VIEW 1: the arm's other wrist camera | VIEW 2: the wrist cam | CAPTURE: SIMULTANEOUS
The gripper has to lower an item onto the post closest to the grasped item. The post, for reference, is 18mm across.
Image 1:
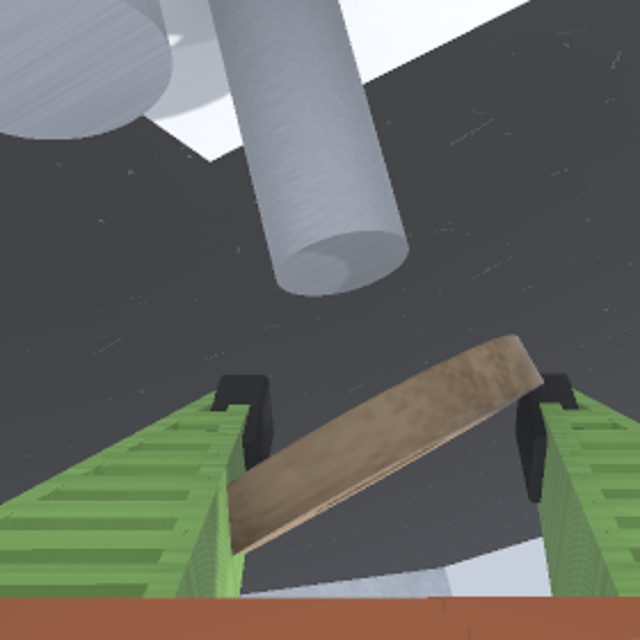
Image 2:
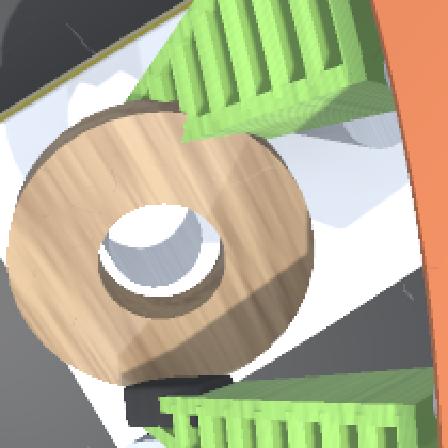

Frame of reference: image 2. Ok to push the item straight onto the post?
Not yet. Tilt the item's rear end 6° right and 16° up in the image, pivoting on its leading end. Shift the item 3.4 mm right and 3.4 mm down in the image. Then push it straight on.
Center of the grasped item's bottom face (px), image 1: (353, 429)
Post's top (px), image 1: (342, 265)
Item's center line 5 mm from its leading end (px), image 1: (372, 462)
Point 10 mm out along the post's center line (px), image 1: (361, 334)
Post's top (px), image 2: (155, 240)
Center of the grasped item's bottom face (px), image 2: (159, 243)
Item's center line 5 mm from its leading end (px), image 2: (161, 257)
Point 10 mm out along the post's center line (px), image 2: (165, 250)
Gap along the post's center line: 21.2 mm
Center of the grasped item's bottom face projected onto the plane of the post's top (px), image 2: (138, 221)
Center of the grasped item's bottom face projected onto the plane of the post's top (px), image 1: (315, 280)
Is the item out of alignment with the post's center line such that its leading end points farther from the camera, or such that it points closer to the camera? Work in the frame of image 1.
Closer
